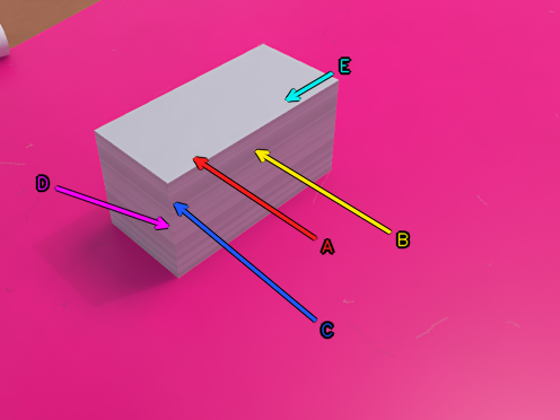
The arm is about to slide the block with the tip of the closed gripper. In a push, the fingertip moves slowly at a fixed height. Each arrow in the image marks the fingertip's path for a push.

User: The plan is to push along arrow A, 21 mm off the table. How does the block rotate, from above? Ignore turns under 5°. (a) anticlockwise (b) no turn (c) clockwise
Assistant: c
